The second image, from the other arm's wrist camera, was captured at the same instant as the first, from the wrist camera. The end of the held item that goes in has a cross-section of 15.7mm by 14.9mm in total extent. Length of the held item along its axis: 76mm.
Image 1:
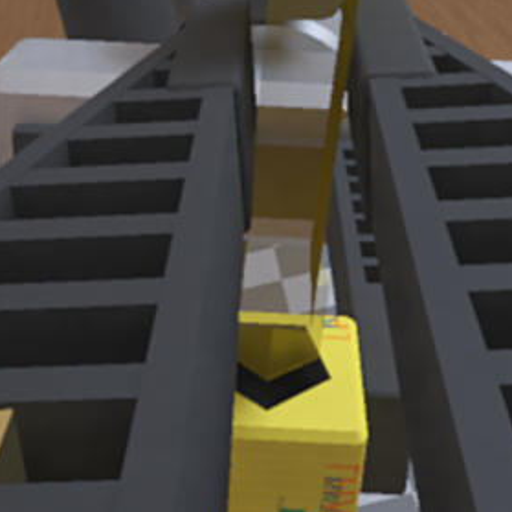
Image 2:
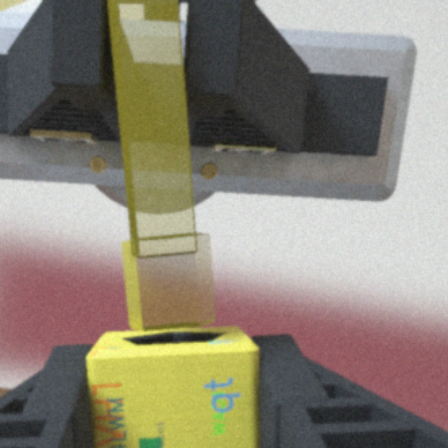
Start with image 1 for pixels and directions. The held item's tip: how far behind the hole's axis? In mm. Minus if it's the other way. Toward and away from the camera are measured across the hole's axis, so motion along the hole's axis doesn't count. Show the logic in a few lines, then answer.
Image 1: tip at (268,342), hole at (267,360)
Image 2: tip at (172,326), hole at (173,337)
Let g be the gap along the axis, d the offset away from image 1's camera, and s the offset to the right in image 1
s ≈ 0.0 mm
In image 1 it looks 2.6 mm out along the axis: 0.73 g + 0.68 d = 2.6
In image 2 it looks 2.0 mm out along the axis: 0.99 g - 0.13 d = 2.0
Solving: g = 2.2 mm, d = 1.5 mm
=> 1.5
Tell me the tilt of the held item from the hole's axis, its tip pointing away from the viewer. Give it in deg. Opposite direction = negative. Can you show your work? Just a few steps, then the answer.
If it were straight, the held item would be seen about 48° from end-on
It's seen about 46° from end-on
Its rear end leans 48 - 46 = 2° toward the viewer, so its tip points away from the viewer
=> 2
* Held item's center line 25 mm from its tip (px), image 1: (283,213)
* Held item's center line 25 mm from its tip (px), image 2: (159,178)
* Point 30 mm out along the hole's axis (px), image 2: (165,161)
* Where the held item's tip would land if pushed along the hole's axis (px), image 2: (173,338)
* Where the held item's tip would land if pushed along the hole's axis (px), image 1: (268,353)
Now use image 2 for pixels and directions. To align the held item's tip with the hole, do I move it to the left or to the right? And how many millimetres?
0.0 mm
